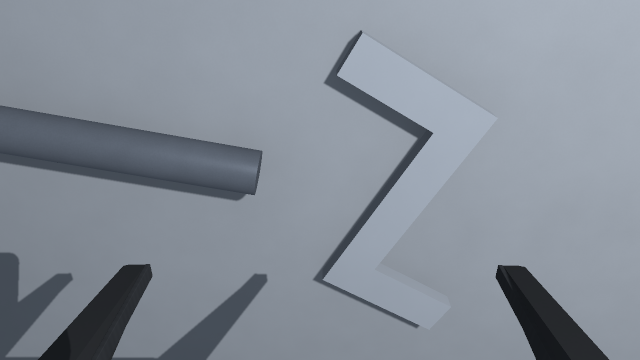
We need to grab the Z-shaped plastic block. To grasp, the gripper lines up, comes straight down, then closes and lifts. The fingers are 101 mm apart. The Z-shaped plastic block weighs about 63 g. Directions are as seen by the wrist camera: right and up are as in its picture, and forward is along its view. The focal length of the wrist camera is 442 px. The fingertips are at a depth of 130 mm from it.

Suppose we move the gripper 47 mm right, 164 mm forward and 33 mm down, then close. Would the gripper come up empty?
No
